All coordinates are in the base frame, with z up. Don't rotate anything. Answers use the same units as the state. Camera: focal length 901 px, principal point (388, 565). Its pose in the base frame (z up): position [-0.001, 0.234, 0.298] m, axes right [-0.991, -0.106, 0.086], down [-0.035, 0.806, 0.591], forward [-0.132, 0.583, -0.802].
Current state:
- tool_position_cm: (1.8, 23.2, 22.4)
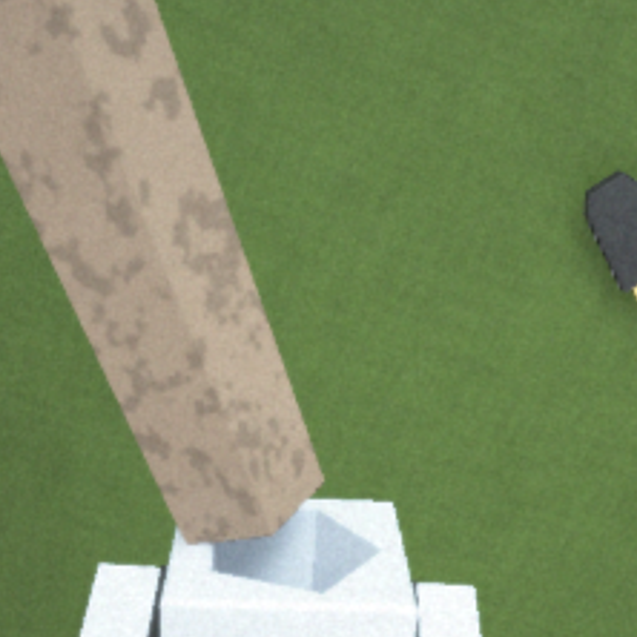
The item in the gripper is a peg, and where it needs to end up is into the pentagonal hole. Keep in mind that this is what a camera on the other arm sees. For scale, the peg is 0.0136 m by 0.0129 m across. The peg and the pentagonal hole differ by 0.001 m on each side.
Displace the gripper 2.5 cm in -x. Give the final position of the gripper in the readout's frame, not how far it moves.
(-0.7, 23.2, 22.4)
